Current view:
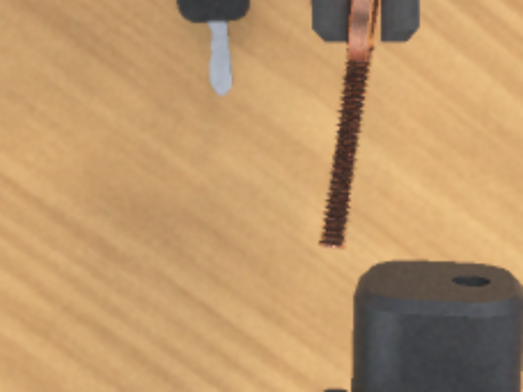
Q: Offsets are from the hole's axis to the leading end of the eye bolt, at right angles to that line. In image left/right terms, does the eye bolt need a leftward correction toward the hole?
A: No
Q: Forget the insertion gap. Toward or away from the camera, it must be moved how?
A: Toward the camera
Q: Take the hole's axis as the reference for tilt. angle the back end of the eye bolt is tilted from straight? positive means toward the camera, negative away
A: -9°
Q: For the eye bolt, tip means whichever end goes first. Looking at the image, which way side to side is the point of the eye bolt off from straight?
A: Left
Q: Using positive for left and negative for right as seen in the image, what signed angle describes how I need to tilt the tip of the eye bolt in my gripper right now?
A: -6°
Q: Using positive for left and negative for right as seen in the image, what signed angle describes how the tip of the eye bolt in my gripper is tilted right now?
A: 6°
